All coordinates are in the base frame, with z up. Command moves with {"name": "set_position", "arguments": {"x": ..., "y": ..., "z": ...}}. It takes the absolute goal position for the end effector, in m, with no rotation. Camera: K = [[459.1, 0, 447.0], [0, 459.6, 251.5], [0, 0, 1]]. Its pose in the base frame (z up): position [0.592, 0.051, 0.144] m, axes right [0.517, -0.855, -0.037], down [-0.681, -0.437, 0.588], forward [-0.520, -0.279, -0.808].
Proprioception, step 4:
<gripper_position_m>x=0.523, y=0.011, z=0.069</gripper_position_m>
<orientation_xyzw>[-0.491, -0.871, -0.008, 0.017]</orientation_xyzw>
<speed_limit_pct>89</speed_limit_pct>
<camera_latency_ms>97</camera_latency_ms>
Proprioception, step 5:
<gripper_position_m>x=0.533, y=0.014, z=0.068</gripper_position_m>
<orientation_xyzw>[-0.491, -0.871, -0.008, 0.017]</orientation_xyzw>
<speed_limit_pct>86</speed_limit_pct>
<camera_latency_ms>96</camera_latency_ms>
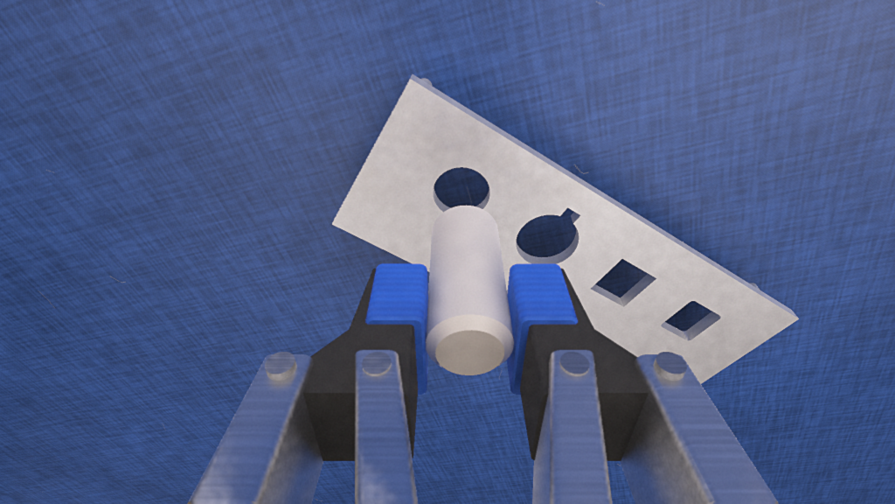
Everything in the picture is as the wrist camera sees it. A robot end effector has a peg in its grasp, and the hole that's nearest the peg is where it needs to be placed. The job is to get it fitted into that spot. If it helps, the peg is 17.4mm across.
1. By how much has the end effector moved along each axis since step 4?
x=0.010, y=0.003, z=-0.001
